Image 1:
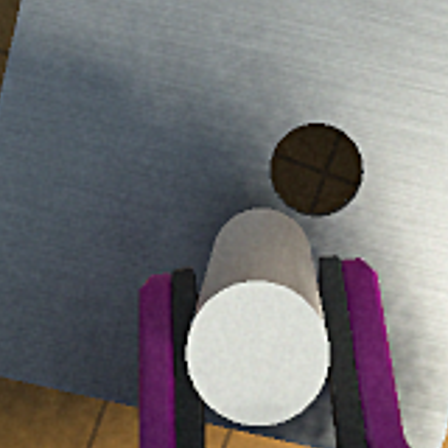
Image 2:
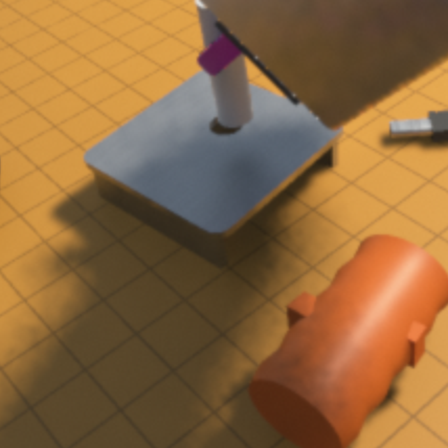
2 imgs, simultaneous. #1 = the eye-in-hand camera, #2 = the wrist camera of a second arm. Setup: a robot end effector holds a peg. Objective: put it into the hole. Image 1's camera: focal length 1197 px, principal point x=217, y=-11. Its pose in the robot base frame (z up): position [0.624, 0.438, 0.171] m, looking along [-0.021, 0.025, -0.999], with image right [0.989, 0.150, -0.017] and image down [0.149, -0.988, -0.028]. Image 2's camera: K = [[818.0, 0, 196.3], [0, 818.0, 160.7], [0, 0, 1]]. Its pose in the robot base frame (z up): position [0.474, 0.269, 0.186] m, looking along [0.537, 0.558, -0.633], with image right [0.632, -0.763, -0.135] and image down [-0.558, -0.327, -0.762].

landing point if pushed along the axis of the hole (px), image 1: x=260, y=240
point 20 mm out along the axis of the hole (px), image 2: x=219, y=75
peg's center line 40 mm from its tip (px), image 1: x=258, y=343
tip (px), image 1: x=261, y=258
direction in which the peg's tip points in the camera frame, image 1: [0.04, 0.05, 1.00]
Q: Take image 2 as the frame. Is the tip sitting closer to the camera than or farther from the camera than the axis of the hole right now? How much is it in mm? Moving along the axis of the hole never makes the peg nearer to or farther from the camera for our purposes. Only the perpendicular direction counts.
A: closer, 11.0 mm
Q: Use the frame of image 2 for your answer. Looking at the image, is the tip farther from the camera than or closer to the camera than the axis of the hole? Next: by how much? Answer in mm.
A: closer, 11.0 mm
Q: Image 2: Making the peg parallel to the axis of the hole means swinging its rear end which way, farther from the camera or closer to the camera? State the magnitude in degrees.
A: farther, 1°
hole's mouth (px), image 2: x=226, y=124
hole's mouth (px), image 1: x=316, y=169
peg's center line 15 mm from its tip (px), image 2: x=229, y=78
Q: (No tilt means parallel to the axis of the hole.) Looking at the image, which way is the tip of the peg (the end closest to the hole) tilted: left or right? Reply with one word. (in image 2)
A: right
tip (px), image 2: x=235, y=116
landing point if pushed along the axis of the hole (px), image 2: x=239, y=143
